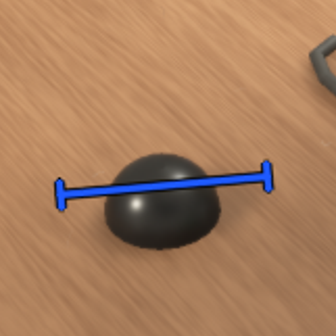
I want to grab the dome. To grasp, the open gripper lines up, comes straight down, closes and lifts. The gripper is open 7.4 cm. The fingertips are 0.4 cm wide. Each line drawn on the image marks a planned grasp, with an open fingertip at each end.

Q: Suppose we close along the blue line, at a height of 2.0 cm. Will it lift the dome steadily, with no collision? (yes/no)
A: no
